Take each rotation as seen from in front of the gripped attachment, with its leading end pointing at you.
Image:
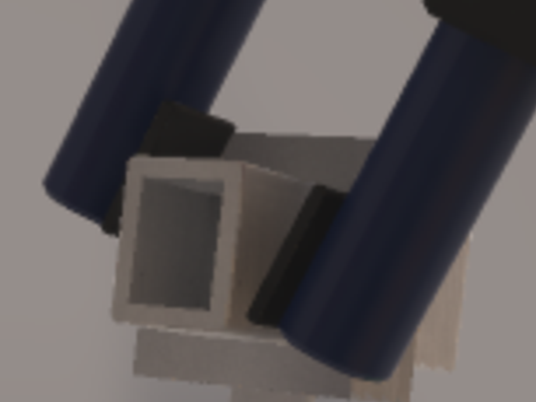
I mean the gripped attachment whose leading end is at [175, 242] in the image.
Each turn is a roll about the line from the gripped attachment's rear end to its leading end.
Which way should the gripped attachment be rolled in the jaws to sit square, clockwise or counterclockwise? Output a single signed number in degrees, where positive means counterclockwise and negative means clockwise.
-23
